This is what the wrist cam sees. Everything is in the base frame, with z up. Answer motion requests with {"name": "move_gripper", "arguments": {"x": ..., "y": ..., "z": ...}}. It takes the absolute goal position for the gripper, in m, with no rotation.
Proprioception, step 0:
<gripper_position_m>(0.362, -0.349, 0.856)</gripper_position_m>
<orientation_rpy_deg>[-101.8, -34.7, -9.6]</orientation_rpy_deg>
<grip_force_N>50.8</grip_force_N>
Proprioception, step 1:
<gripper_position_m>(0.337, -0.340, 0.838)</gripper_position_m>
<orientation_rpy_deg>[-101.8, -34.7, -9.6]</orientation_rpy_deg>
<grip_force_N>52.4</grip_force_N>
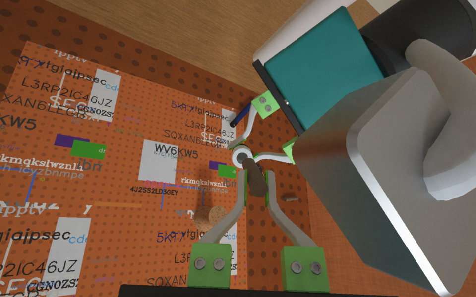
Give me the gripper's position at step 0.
(0.362, -0.349, 0.856)
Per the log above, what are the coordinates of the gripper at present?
(0.337, -0.340, 0.838)
